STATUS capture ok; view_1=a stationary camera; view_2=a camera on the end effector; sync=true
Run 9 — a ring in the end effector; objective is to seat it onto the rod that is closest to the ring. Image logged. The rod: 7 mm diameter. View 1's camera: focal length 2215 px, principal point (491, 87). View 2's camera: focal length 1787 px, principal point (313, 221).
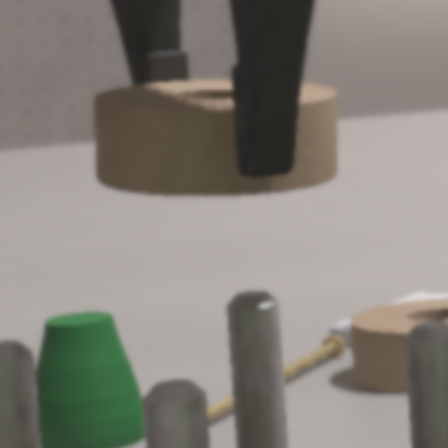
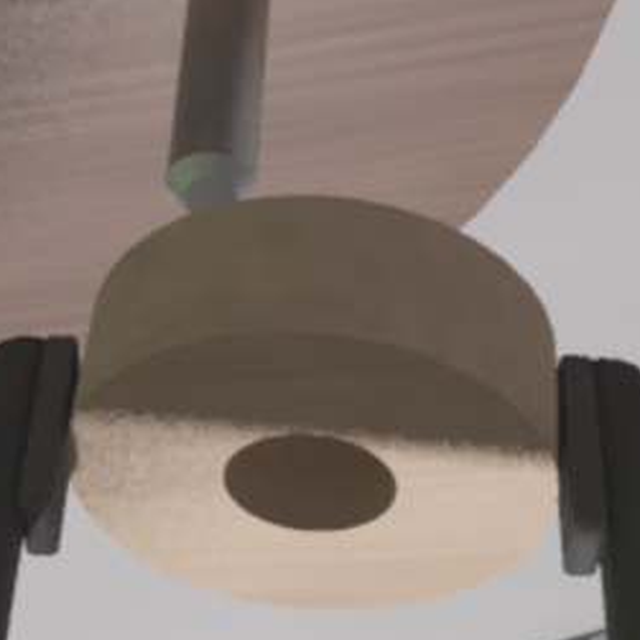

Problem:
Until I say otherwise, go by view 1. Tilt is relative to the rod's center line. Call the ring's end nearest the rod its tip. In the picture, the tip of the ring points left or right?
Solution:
left
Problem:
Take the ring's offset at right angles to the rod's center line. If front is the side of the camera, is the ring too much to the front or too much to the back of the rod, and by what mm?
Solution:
Too much to the back, 8 mm.
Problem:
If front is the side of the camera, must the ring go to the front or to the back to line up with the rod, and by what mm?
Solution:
To the front, 8 mm.
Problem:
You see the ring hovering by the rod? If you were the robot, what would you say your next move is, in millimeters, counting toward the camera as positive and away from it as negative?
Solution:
+8 mm
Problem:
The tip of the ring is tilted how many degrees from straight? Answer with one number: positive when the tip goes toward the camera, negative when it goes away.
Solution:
-2.0°
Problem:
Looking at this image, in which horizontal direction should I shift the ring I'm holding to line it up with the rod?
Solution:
To the right.
